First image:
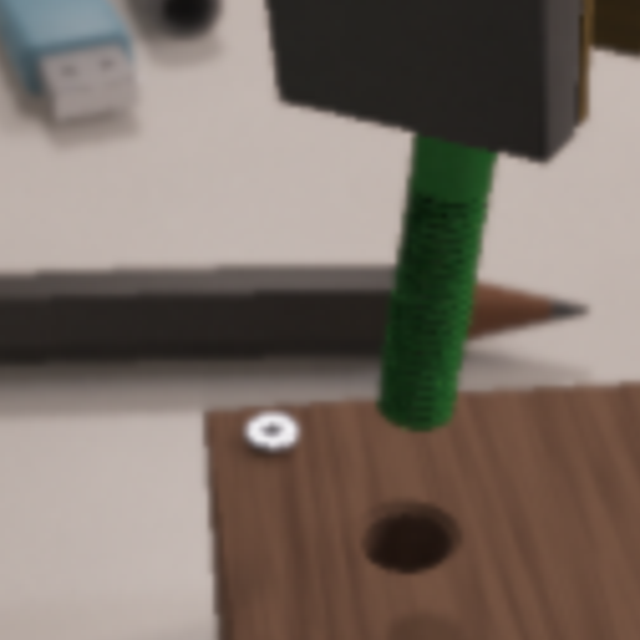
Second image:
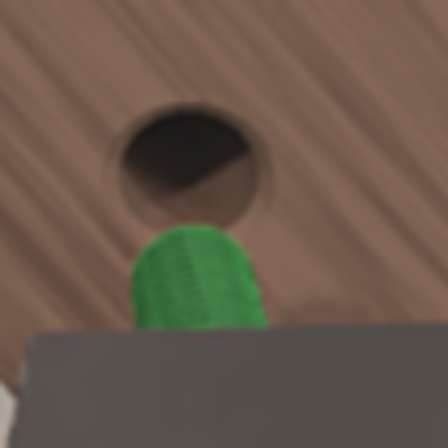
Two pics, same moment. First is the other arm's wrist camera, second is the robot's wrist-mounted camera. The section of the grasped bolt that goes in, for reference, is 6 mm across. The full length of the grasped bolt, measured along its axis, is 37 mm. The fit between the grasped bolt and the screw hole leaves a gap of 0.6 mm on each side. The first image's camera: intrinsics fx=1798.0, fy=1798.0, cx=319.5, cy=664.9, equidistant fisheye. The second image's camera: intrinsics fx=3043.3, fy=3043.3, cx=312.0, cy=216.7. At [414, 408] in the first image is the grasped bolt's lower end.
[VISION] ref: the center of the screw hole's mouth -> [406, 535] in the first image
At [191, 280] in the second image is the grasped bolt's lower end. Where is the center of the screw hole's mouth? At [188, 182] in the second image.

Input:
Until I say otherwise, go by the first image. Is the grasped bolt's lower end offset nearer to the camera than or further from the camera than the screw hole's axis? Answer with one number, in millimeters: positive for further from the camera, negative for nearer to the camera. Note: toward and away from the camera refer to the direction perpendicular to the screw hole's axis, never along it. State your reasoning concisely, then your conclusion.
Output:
The first image: tip at [414, 408], screw hole at [406, 535]
The second image: tip at [191, 280], screw hole at [188, 182]
Let g be the gap along the axis, d the offset away from the first image's camera, and s the offset to the right in the first image
s ≈ 0.3 mm
In the first image it looks 9.4 mm out along the axis: 0.75 g + 0.66 d = 9.4
In the second image it looks 4.6 mm out along the axis: 0.41 g - 0.81 d - 0.42 s = 4.6
Solving: g = 12.2 mm, d = 0.4 mm
Answer: 0.4
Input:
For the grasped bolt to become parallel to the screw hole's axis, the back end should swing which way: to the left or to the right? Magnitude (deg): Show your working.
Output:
Tip at [414, 408]
20 mm back along its center line: [450, 177]
If it were straight, that would be at [423, 174]
The difference has a component of 27.5 px to the right
At about 14.84 px/mm, that's 27.5 / 14.84 = 1.9 mm
Its back end leans asin(1.9 / 20) = 5° that way, so its tip points to the left
Answer: 5 degrees left
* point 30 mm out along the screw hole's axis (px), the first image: [418, 204]
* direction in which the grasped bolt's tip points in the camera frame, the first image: [-0.09, 0.69, 0.72]
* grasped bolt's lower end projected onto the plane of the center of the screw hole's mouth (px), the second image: [189, 173]
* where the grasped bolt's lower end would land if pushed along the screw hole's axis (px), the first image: [410, 532]
